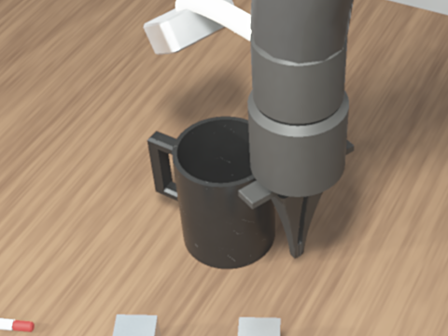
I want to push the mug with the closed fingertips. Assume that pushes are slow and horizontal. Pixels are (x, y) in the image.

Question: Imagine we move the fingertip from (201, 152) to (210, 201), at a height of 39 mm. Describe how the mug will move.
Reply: It slides, and turns counterclockwise by about 20° (seen from above).
